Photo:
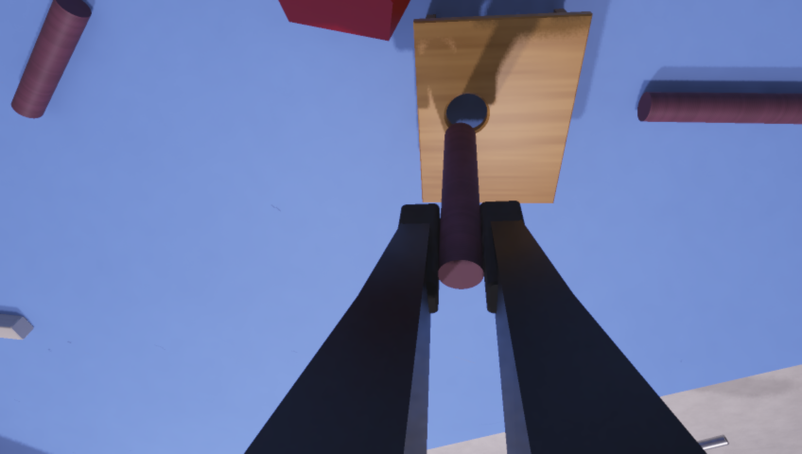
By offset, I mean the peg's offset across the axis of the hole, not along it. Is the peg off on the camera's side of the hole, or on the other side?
the other side
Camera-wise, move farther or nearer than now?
Nearer
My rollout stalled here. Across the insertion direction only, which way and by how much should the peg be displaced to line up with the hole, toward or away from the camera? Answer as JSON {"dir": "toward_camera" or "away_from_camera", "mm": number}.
{"dir": "toward_camera", "mm": 5.5}
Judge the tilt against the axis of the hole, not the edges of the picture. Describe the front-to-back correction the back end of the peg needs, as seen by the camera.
Leaning toward the camera
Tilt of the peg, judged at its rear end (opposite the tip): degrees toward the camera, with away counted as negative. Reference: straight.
-4°
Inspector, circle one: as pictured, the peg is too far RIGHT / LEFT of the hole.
Left
